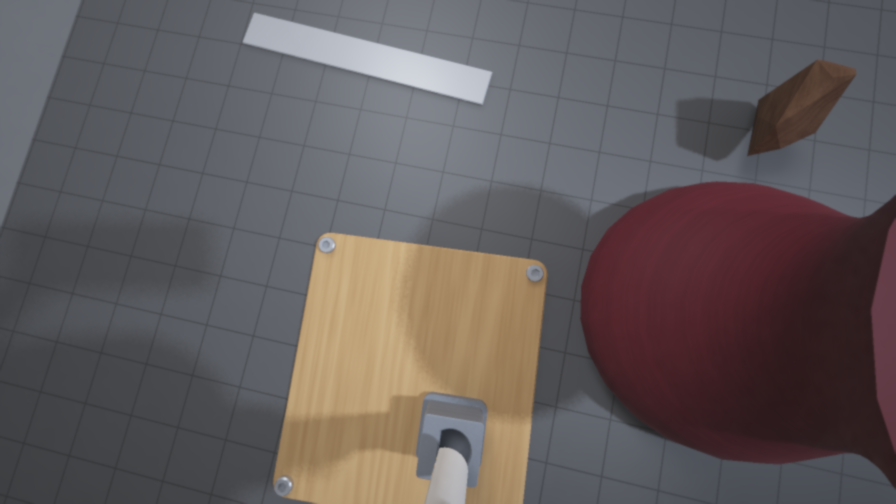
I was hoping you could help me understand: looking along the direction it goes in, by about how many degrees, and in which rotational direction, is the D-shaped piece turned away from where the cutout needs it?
9° clockwise
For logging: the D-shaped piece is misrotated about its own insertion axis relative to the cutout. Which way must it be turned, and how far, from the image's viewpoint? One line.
counterclockwise 9 degrees
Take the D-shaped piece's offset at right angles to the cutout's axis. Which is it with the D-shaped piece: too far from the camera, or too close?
Too far from the camera, 1.5 mm.
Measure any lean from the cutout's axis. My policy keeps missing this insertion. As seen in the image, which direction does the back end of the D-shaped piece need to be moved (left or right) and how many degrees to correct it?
Right, 4 degrees
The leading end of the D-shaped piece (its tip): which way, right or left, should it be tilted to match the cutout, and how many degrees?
Left, 4°
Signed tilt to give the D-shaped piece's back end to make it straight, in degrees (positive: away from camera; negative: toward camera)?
-7°
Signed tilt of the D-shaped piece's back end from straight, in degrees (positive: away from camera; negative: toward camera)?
+7°
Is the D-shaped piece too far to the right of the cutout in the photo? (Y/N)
N
